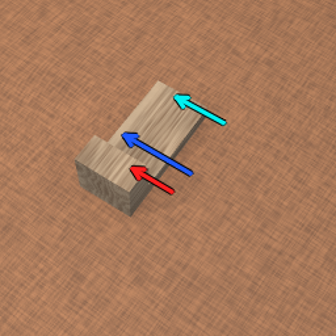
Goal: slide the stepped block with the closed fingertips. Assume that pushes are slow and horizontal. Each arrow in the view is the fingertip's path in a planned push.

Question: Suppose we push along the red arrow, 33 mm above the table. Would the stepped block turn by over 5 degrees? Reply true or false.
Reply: true
